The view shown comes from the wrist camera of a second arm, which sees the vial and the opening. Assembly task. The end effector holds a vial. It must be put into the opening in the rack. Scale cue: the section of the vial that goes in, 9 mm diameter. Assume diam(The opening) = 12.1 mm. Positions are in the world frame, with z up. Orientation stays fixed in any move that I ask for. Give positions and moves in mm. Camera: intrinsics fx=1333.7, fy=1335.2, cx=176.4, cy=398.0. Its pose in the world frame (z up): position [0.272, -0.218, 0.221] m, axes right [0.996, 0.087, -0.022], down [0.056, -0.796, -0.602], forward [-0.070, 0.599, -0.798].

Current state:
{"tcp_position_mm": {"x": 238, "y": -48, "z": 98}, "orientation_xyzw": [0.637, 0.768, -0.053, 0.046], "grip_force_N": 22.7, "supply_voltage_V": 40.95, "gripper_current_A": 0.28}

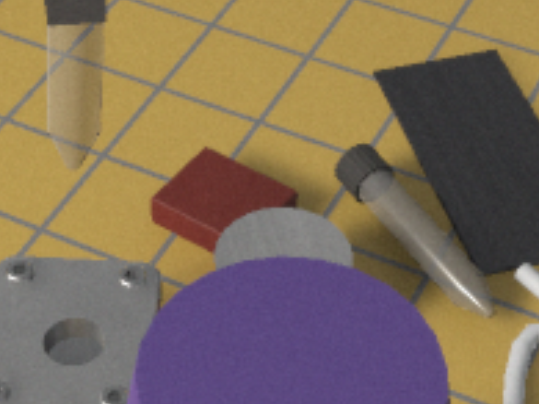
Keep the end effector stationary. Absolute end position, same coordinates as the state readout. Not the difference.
{"x": 238, "y": -48, "z": 98}
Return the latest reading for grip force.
22.7 N
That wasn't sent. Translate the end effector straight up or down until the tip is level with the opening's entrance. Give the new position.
{"x": 238, "y": -48, "z": 57}
